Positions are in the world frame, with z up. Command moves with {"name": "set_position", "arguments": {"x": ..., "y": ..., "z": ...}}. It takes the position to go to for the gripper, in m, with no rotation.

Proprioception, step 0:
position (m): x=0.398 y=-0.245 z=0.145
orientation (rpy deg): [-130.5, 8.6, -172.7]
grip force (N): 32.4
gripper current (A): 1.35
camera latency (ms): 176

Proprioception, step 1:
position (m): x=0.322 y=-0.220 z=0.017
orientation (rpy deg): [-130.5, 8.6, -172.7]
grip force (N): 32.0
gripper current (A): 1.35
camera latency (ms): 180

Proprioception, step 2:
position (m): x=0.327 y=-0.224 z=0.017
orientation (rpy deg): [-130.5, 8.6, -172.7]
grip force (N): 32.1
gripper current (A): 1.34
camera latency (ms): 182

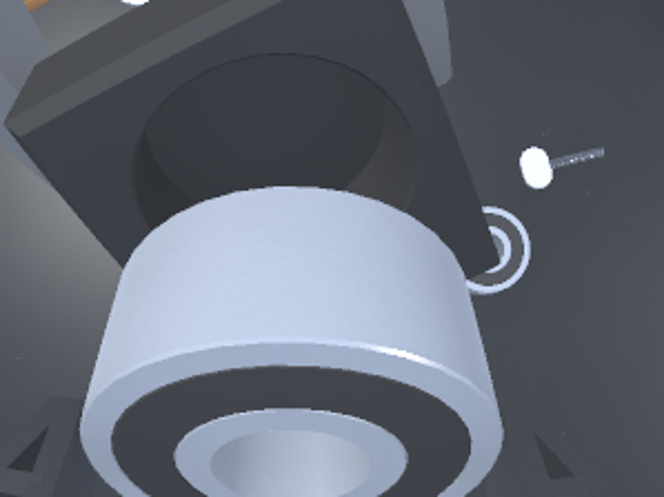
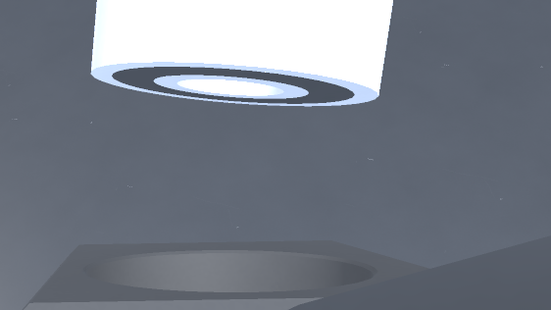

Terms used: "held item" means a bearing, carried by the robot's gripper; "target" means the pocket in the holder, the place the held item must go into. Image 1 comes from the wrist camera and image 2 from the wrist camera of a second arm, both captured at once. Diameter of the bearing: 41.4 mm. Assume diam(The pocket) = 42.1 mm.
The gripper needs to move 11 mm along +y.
{"name": "set_position", "arguments": {"x": 0.327, "y": -0.213, "z": 0.017}}
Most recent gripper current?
1.34 A
